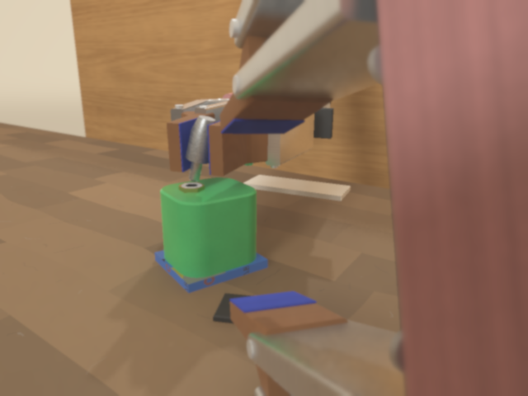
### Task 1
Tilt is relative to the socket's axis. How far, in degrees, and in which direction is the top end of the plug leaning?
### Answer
13° to the right
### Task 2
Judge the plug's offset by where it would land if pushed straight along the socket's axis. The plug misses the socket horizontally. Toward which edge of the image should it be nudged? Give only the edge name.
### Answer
left
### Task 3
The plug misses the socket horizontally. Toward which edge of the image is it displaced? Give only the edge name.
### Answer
right
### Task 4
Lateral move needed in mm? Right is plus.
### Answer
-1 mm
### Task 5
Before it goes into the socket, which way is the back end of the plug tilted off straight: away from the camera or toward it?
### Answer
The back end is tilted 7° toward the camera.
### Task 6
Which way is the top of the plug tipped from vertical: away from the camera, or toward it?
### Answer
toward
